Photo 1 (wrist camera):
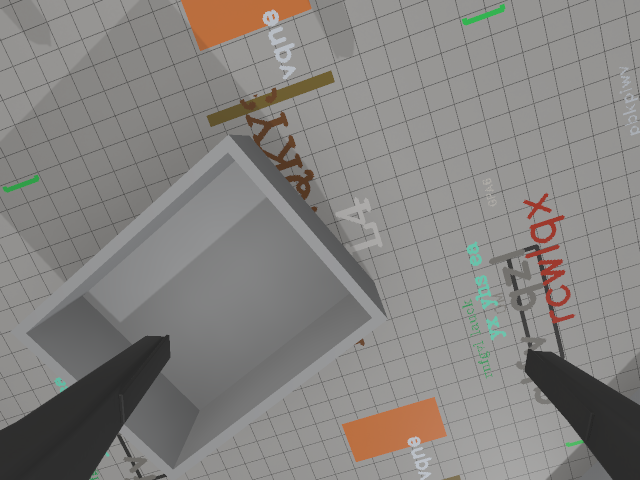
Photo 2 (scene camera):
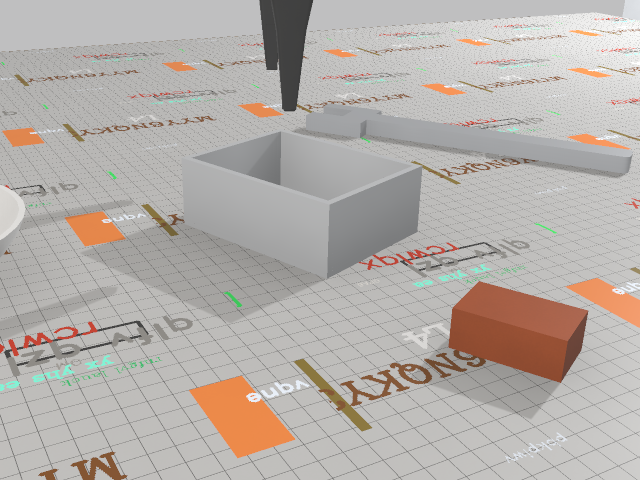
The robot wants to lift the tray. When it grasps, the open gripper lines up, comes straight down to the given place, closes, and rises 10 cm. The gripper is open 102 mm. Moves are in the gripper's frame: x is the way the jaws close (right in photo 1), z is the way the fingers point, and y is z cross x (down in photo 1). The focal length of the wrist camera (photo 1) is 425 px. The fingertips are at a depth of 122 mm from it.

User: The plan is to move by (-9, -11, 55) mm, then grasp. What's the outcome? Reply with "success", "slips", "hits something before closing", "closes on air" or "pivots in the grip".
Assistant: success

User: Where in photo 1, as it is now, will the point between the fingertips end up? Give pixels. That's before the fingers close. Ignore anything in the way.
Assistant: (320, 261)

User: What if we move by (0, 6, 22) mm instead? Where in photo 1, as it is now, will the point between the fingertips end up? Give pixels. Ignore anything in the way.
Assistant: (343, 337)

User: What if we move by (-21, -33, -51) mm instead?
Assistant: (243, 310)

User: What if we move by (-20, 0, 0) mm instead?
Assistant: (277, 350)
